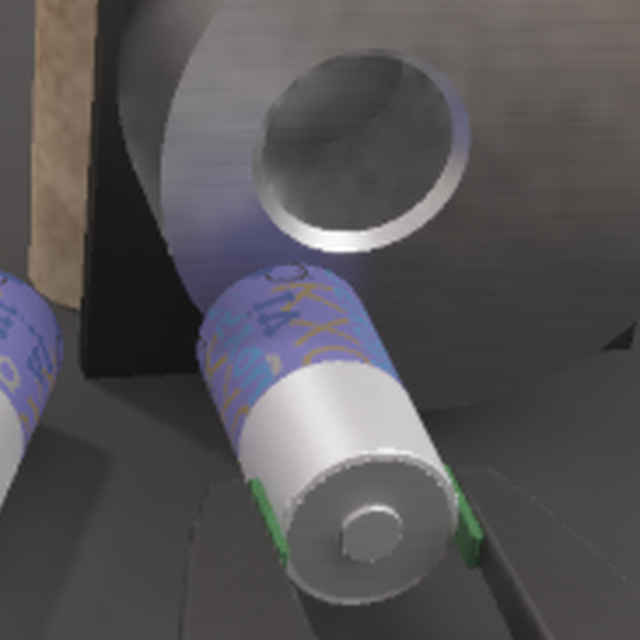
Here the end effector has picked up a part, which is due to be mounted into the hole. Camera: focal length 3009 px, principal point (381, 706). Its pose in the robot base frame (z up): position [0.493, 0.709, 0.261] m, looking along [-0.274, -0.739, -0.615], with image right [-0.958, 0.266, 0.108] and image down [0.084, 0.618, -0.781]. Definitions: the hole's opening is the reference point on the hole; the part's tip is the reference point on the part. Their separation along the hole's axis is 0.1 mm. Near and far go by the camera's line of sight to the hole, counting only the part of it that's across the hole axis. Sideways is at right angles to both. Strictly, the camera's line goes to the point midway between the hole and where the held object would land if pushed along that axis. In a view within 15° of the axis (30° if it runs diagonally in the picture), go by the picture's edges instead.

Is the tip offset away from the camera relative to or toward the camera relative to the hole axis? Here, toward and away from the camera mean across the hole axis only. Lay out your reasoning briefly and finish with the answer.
Tip at (281, 338), hole at (362, 152)
Gap along the axis ≈ 0.1 mm
Pushed straight in, it lands at (281, 337)
Its miss has a component of 128.6 px away from the camera
Scale that way ≈ 5.7 px/mm
Offset = 128.6 / 5.7 = 22.6 mm
So: Away
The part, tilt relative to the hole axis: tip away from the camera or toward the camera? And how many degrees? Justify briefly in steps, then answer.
If it were straight, the part would be seen about 35° from end-on
It's seen about 35° from end-on
Its back end leans 35 - 35 = 0°
So: 0°
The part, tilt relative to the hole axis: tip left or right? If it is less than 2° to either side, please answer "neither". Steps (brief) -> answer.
Tip at (281, 338)
50 mm back along its center line: (369, 530)
If it were straight, that would be at (369, 530)
The difference has a component of 0.0 px right
At about 7.27 px/mm, that's 0.0 / 7.27 = 0.0 mm
Its back end leans asin(0.0 / 50) = 0° that way
So: neither
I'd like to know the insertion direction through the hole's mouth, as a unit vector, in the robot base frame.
[0.00, -1.00, 0.00]
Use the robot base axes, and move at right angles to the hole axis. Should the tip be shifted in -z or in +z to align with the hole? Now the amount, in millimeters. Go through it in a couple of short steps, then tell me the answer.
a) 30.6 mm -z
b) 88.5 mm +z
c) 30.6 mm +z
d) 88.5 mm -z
Move right ≈ 22.7 mm, along [-0.88, 0.00, 0.47]
Move away from the camera ≈ -22.6 mm, along [-0.47, 0.00, -0.88]
z: 22.7 × 0.47 + -22.6 × -0.88 = 30.6 mm
So: c
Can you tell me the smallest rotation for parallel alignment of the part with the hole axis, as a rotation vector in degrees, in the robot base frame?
[0, 0, 0]
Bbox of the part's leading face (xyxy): [197, 263, 365, 411]
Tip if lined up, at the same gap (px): (362, 153)
